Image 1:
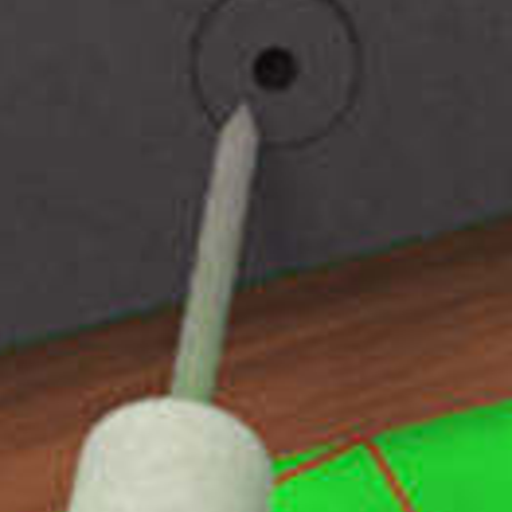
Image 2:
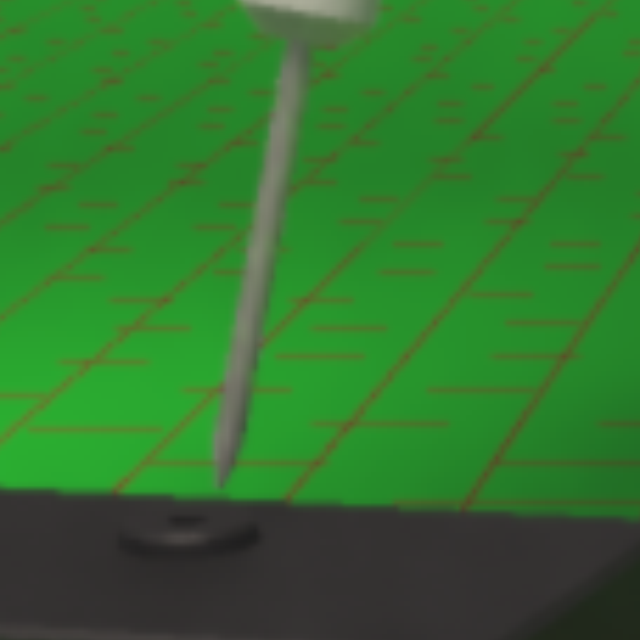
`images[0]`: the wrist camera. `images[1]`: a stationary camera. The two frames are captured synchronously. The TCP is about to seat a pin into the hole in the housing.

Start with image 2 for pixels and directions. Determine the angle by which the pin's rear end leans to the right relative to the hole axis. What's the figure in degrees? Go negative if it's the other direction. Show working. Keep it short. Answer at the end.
Leading end at x=219, y=489
30 mm back along its center line: x=298, y=60
If it were straight, that would be at x=195, y=57
The difference has a component of 103.1 px to the right
At about 14.67 px/mm, that's 103.1 / 14.67 = 7.0 mm
Its rear end leans asin(7.0 / 30) = 13° that way, so its leading end points to the left
Answer: 13
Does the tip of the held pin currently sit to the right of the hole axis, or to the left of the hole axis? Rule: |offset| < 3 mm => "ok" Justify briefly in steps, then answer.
Leading end at x=219, y=489, hole at x=187, y=519
Gap along the axis ≈ 2.0 mm
Pushed straight in, it lands at x=221, y=517
Its miss has a component of 33.9 px to the right
Scale that way ≈ 14.5 px/mm
Offset = 33.9 / 14.5 = 2.3 mm
Answer: ok
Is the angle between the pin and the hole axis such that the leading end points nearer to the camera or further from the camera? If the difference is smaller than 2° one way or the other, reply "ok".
Nearer
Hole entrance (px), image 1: x=275, y=69
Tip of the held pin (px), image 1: x=245, y=107
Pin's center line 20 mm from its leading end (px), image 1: x=206, y=316
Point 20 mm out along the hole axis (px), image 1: x=278, y=194
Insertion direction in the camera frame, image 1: [0.07, -0.46, 0.89]
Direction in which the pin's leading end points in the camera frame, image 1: [0.16, -0.65, 0.74]
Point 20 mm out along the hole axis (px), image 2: x=171, y=234
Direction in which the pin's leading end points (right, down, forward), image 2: [-0.18, 0.98, 0.05]
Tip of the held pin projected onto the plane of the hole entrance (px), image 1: x=245, y=95
